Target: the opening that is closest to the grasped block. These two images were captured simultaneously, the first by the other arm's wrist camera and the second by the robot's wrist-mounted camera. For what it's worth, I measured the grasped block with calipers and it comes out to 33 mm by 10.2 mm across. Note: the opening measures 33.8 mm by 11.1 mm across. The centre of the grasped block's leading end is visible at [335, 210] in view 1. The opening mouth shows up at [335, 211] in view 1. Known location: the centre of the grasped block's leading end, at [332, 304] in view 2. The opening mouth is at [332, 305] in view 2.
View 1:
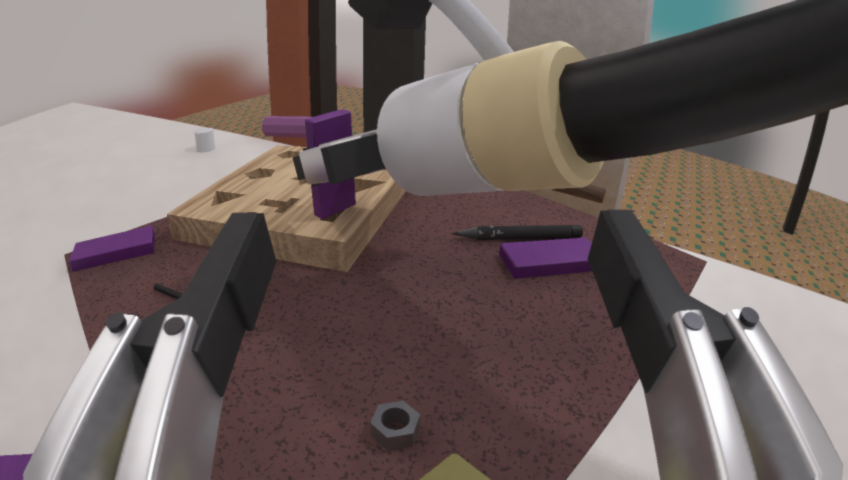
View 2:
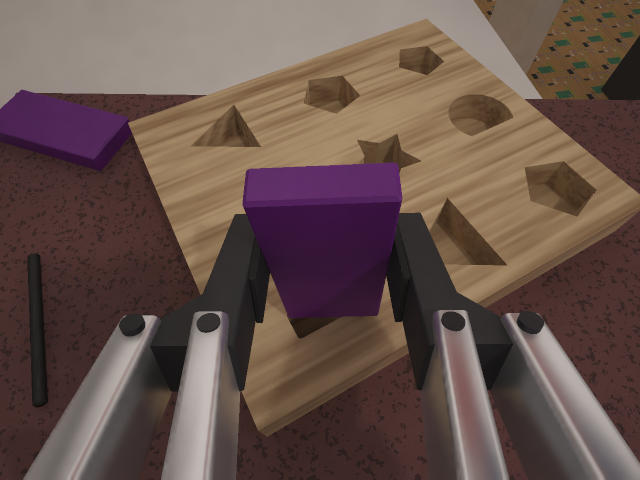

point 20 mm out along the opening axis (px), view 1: [334, 186]
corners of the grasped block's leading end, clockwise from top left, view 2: [291, 294], [374, 292], [375, 314], [290, 316]
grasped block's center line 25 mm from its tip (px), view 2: [330, 276]
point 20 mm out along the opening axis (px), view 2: [333, 282]
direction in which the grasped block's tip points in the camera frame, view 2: [0.06, 0.49, 0.87]
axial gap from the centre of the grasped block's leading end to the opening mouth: 1 mm
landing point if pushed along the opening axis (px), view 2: [332, 305]
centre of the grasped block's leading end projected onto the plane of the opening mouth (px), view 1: [335, 211]
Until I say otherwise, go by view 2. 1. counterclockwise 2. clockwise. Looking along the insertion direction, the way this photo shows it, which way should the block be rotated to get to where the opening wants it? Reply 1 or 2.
1
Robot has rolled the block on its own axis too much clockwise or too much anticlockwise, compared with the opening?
clockwise
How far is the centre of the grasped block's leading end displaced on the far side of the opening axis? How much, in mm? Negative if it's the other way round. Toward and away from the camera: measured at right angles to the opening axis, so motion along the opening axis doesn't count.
0
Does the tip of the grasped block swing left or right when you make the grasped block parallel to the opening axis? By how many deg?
left, 3°
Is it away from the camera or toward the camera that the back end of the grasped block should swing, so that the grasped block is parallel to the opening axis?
away
